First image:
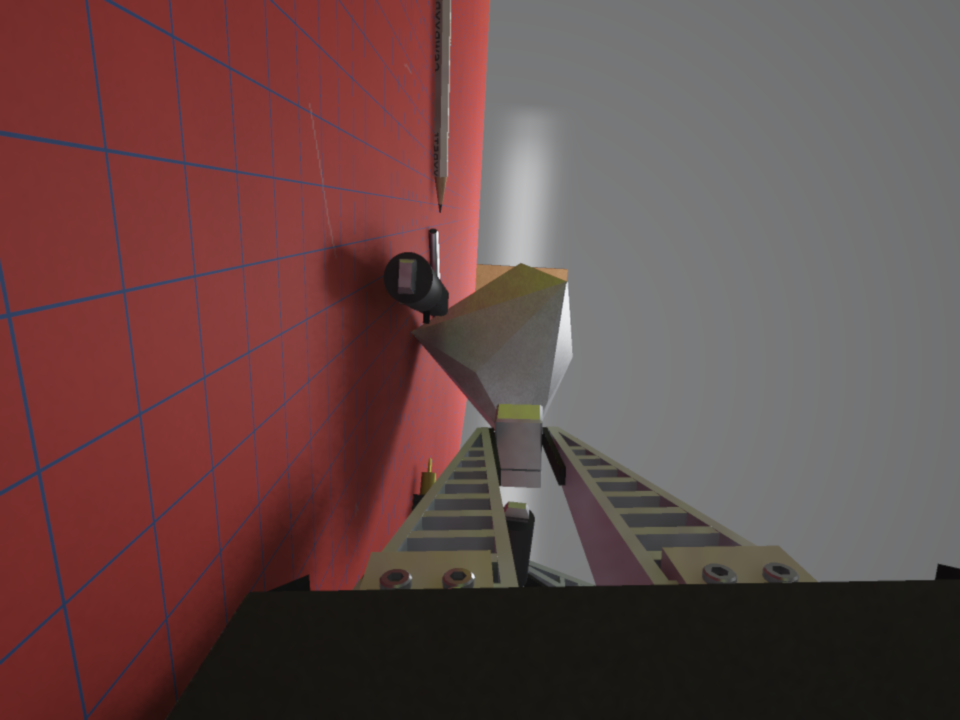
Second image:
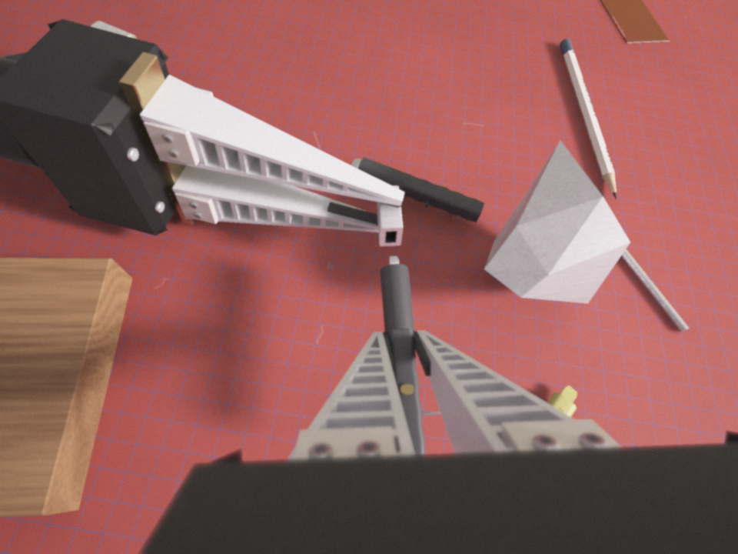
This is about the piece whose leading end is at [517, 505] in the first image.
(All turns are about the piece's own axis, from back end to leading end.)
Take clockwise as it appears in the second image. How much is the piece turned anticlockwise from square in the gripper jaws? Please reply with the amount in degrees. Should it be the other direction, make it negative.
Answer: 0
